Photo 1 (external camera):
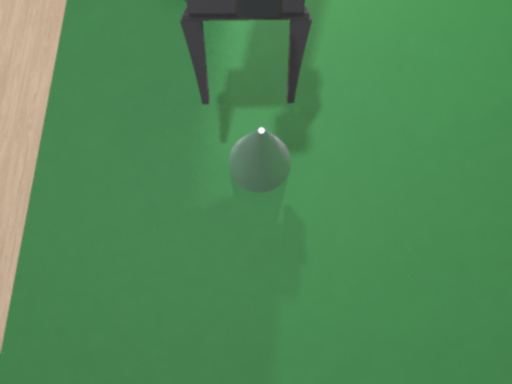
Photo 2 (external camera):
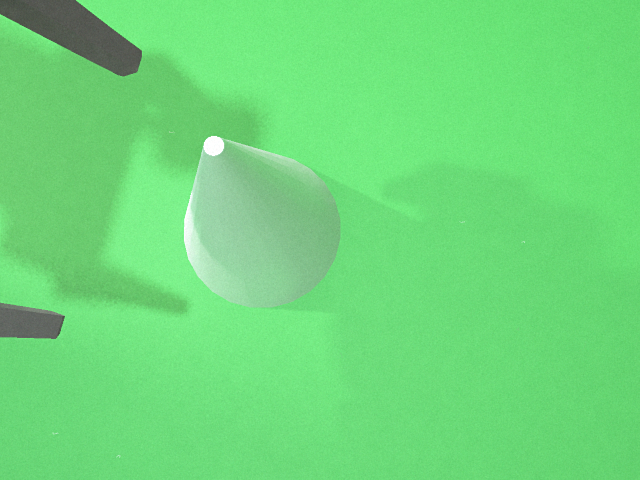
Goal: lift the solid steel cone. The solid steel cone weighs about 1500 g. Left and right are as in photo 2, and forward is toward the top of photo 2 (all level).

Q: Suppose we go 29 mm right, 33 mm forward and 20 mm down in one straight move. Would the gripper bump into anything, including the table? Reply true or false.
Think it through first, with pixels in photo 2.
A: Path of the gripper's tip: [96, 189] to [204, 117]
Height above the table: 86 mm to 67 mm
Nothing is in the way.
Answer: false
